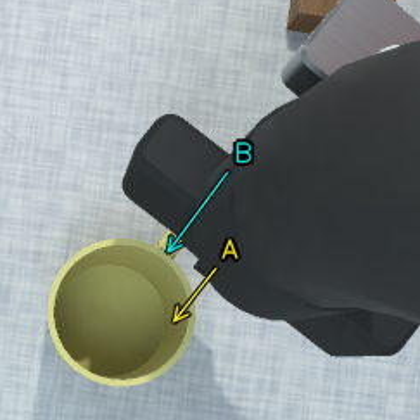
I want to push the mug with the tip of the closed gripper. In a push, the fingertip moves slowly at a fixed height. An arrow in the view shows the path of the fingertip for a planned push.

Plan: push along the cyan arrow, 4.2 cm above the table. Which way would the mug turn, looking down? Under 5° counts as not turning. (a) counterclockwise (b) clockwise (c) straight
c
